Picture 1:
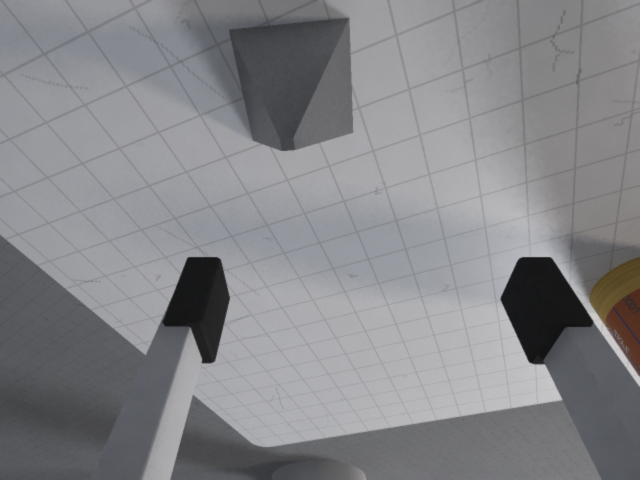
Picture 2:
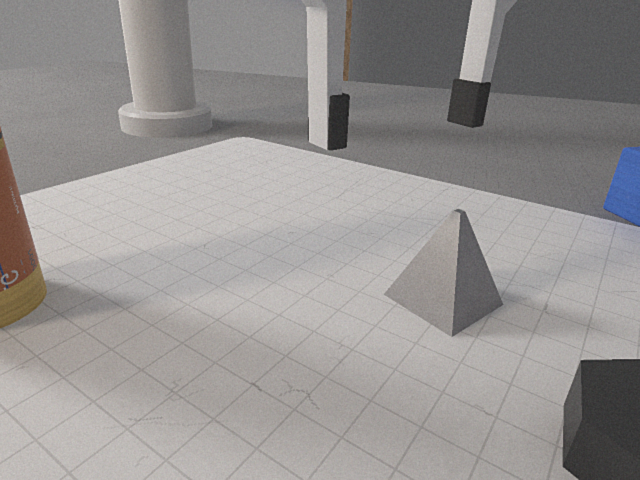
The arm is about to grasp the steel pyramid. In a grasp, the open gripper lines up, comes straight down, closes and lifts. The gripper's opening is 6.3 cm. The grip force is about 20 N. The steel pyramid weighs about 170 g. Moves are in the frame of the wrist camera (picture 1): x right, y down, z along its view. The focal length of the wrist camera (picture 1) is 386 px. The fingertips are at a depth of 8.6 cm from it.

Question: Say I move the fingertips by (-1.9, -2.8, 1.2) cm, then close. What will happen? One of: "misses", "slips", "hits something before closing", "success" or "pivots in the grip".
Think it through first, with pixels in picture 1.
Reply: Open fingertips: (161, 164) and (409, 164)
Their height above the table: 4.5 cm
Way in: clear.
Between the pads: nothing. They close 0.2 cm short of it.
Answer: misses

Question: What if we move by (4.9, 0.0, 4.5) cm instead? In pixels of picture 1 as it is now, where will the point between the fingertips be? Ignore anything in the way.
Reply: (495, 265)

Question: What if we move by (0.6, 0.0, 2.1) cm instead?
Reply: (379, 271)

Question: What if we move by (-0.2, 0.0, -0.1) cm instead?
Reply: (359, 279)

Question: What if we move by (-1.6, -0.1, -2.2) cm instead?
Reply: (285, 284)

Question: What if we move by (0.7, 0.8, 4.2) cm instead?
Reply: (371, 290)

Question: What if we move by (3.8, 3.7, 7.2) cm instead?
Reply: (439, 352)

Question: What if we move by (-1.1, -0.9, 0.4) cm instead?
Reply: (317, 238)

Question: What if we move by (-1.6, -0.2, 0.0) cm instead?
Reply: (295, 269)
